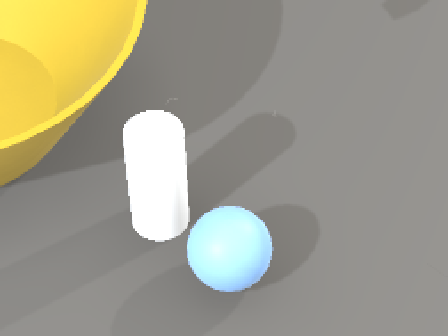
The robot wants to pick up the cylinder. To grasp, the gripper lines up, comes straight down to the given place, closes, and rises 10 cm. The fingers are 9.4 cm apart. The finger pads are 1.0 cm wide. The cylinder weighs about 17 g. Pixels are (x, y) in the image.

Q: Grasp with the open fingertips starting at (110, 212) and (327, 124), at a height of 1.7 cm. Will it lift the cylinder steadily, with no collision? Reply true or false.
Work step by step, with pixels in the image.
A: Way in: clear.
The fingers overlap it by 3.3 cm from their tips.
Width at the pads: 2.1 cm
Once gripped, the pads press on it head-on.
Weight: about 17 g
Center of mass: (157, 176), 0.1 cm horizontally from the middle of where it's gripped
The pads can hold that.
Answer: true
